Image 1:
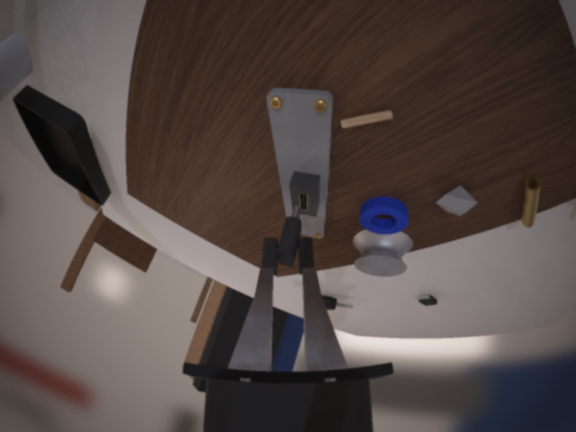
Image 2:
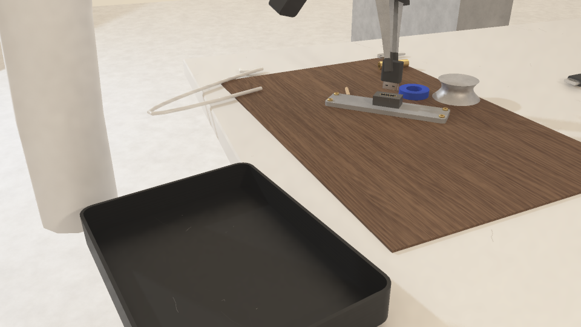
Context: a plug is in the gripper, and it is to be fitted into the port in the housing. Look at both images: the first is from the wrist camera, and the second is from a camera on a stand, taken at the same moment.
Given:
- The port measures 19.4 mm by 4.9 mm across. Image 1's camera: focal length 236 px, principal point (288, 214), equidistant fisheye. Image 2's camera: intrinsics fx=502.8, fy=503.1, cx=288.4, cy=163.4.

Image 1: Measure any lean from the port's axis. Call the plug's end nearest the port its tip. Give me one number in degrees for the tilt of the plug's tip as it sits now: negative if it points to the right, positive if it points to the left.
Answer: +2°

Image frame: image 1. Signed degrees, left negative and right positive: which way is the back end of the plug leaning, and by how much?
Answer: +2°

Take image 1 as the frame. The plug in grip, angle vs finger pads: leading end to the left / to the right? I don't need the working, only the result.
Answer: right

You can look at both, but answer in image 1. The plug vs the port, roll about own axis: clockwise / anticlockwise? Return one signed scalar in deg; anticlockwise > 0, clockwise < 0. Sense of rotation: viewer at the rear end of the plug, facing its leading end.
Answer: -3
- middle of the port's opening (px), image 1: (303, 201)
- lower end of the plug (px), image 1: (297, 213)
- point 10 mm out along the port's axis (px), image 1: (300, 213)
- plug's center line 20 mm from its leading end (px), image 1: (290, 239)
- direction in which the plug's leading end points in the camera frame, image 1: [0.23, -0.83, 0.50]
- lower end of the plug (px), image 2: (390, 89)
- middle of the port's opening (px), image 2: (388, 95)
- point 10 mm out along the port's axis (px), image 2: (388, 87)
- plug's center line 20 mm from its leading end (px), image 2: (391, 72)
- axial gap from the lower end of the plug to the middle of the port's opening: 9 mm
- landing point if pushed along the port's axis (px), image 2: (389, 96)
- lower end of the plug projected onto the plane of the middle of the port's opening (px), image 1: (300, 203)

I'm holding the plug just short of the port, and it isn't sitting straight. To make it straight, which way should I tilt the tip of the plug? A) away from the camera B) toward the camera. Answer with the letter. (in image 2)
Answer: A

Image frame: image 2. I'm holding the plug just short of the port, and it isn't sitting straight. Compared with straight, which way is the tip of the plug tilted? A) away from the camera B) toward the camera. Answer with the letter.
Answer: B
